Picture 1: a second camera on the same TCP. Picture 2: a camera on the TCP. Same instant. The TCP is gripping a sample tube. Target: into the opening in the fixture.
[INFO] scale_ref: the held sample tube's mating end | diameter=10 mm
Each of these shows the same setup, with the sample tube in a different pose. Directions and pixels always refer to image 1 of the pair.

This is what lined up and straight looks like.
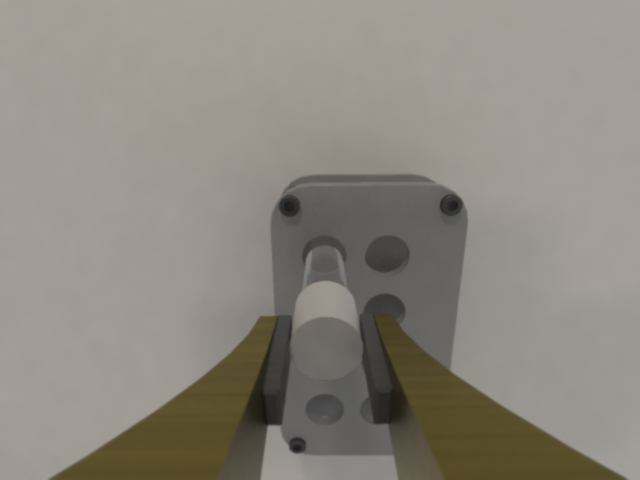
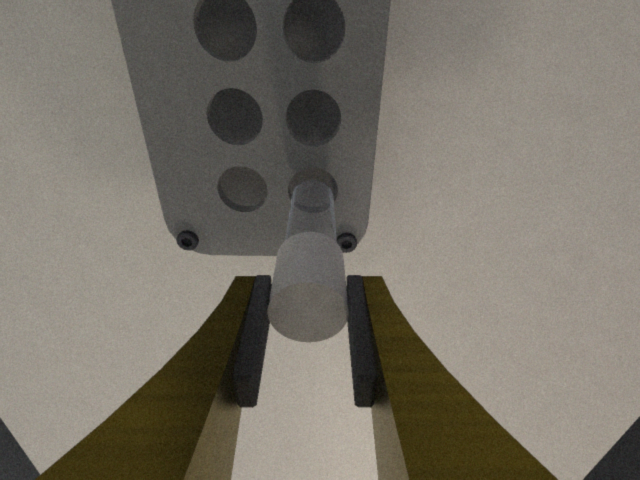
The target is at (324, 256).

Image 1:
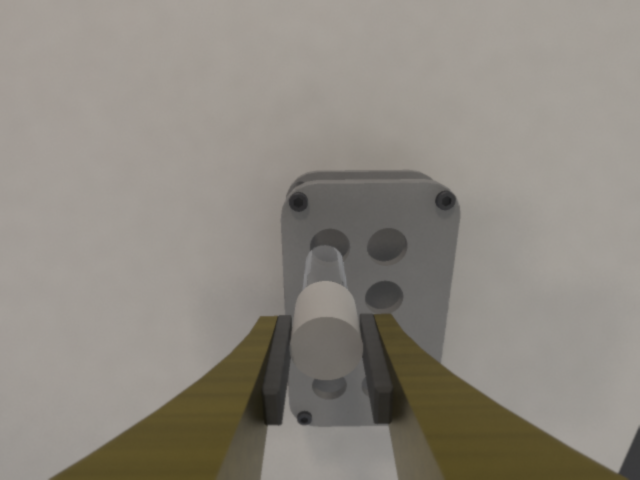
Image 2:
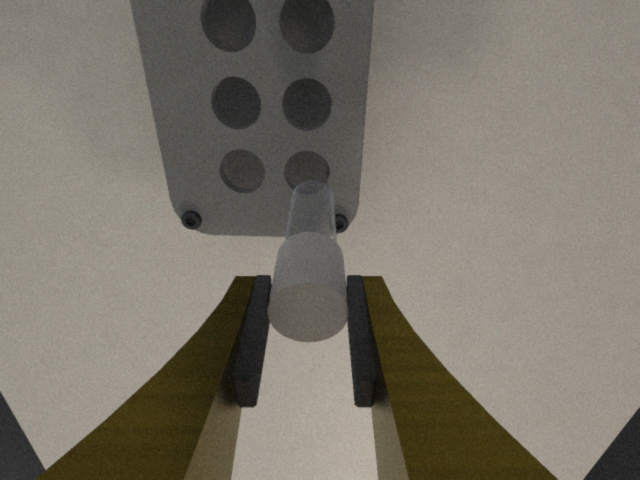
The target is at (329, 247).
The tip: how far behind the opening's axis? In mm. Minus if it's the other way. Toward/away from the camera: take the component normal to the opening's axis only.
-1.4
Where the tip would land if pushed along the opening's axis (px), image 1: (323, 244)
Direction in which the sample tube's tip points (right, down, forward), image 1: [0.00, -0.30, 0.95]

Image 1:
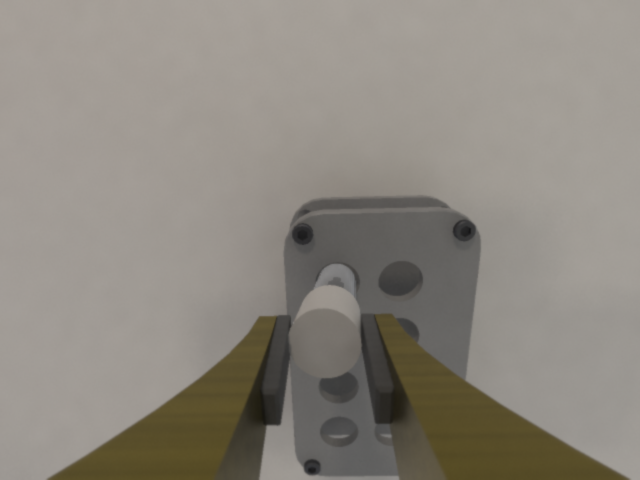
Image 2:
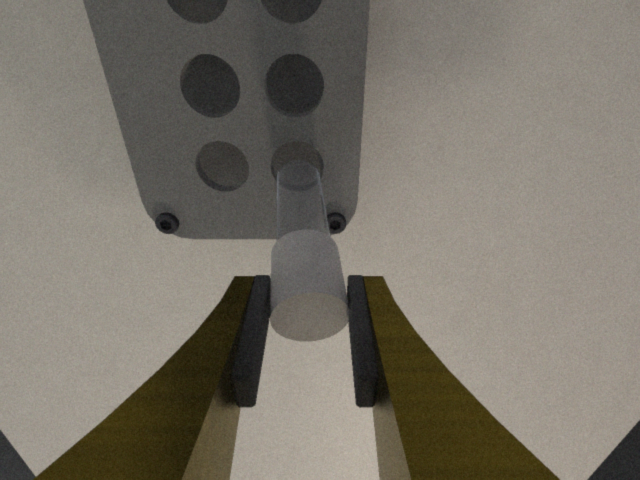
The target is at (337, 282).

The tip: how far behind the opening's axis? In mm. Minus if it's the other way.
-1.6
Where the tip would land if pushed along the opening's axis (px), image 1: (336, 277)
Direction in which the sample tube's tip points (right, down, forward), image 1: [0.10, -0.15, 0.98]

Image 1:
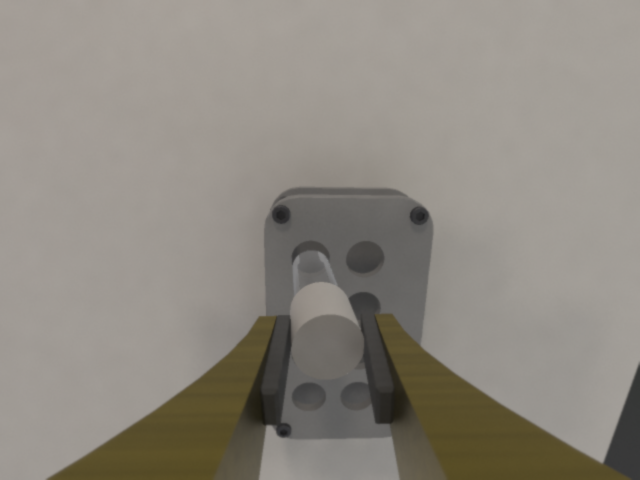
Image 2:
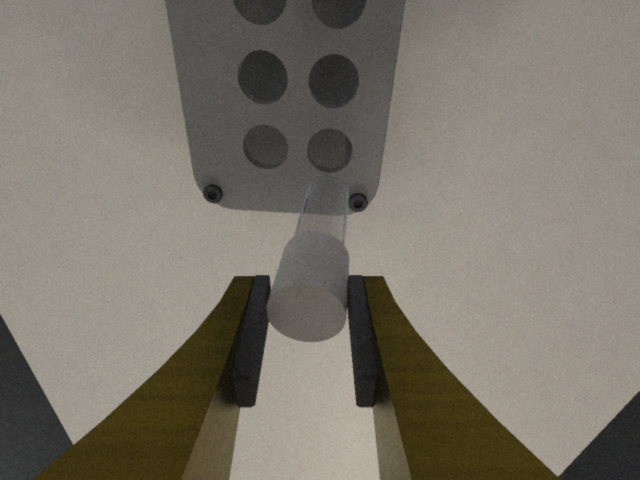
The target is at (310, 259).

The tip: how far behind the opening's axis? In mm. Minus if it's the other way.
-4.0
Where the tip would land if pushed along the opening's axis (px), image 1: (309, 247)
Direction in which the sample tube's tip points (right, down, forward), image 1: [-0.10, -0.26, 0.96]

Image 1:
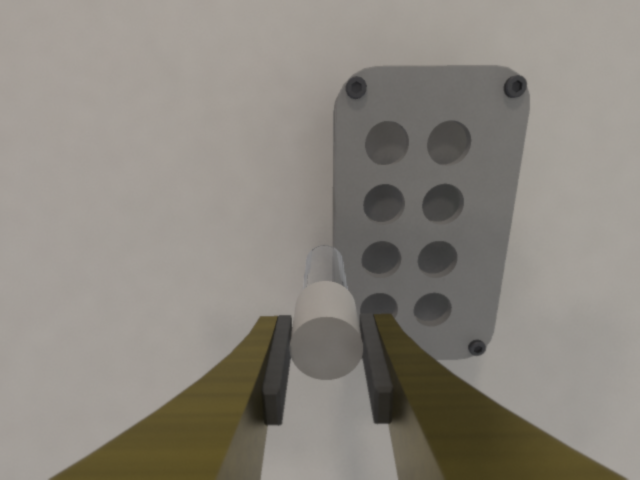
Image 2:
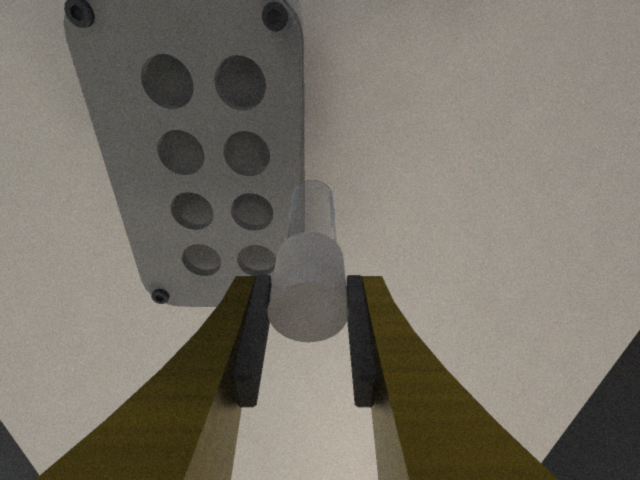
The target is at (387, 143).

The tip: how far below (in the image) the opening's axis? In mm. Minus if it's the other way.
+29.8
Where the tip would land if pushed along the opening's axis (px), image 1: (324, 244)
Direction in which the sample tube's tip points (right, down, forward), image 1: [0.00, -0.30, 0.95]

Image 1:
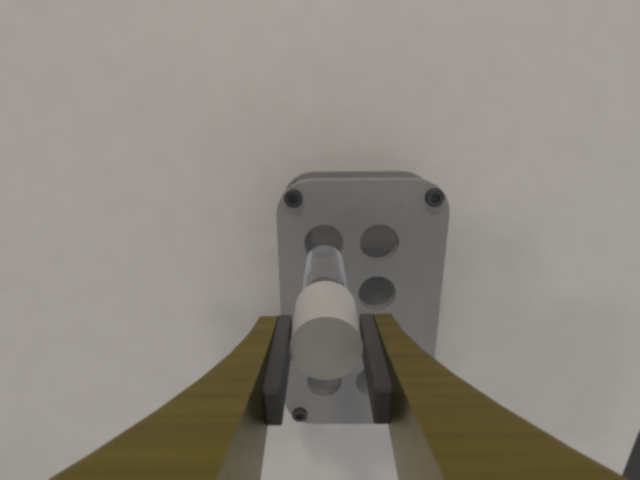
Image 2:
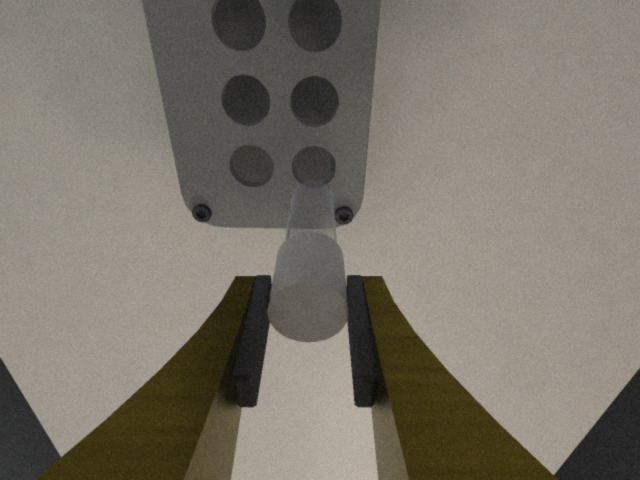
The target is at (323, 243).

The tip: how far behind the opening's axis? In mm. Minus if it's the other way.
-0.7
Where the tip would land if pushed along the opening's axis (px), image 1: (323, 241)
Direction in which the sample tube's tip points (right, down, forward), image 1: [0.00, -0.30, 0.95]
